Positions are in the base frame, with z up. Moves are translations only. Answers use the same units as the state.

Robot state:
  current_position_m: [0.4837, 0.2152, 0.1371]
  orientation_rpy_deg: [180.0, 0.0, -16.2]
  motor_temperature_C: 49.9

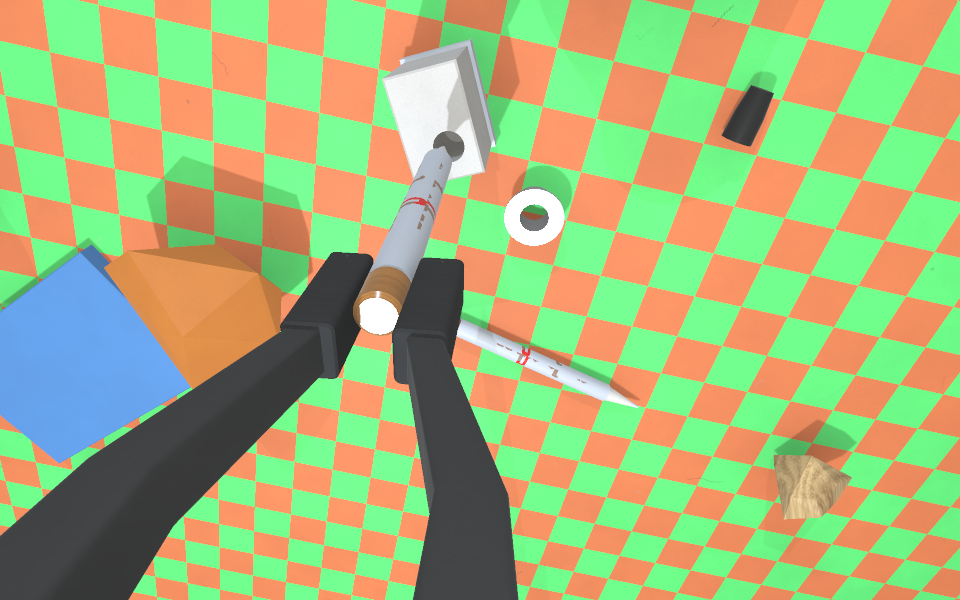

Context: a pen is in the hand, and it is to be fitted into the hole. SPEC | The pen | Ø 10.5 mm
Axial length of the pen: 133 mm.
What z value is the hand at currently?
0.1371

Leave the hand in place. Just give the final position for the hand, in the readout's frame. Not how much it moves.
[0.4837, 0.2152, 0.1371]

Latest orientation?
[180.0, 0.0, -16.2]
